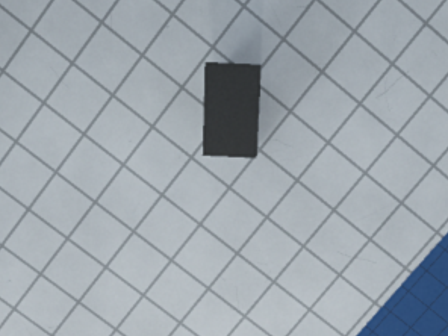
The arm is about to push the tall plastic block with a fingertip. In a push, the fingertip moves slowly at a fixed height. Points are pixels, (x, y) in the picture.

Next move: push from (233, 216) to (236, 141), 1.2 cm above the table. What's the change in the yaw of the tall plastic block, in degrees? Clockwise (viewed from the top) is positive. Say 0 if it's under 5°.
0
